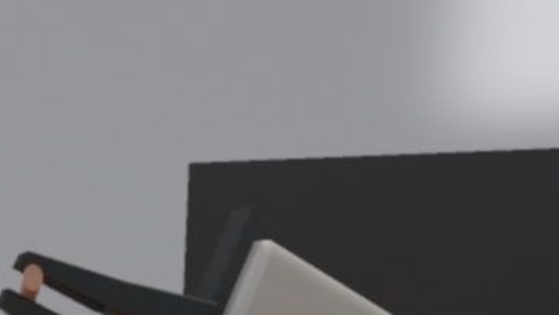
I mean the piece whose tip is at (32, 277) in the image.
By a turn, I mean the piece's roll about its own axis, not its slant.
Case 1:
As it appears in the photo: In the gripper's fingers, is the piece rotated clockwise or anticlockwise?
Anticlockwise
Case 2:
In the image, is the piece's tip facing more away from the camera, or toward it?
Toward
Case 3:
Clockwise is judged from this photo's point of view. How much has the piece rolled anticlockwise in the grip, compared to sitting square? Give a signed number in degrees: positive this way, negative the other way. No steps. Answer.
+25
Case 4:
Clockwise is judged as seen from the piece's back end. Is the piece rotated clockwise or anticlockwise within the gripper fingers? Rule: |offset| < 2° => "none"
Clockwise
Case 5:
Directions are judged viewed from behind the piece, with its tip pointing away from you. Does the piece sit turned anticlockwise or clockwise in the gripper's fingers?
Clockwise
